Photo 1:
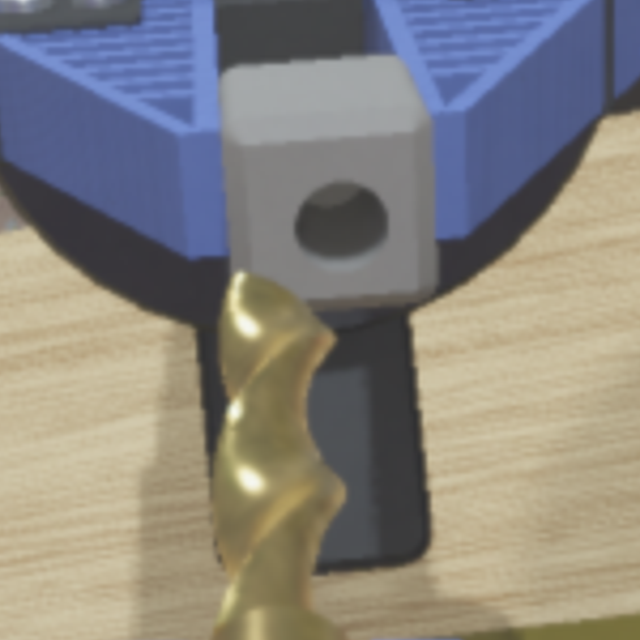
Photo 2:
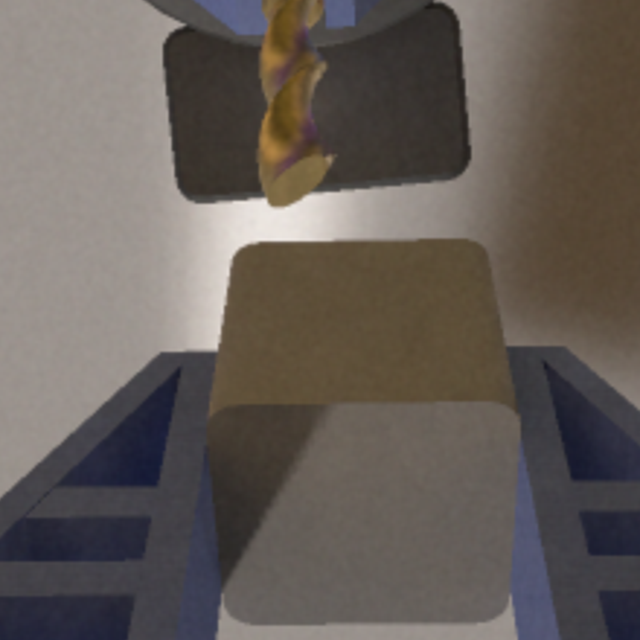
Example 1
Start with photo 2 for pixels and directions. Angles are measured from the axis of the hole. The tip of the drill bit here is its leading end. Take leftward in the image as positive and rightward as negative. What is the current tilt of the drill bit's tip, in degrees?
-3°
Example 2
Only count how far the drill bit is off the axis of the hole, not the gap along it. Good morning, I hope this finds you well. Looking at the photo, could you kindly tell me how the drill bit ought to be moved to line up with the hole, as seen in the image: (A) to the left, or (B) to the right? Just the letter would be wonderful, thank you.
B
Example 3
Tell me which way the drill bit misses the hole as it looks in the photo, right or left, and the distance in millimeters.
Left, 6.0 millimeters
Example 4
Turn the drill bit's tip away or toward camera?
toward
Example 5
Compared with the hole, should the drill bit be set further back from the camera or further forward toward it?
Further forward
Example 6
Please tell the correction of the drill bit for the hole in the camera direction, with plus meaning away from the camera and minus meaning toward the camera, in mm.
-4.8 mm
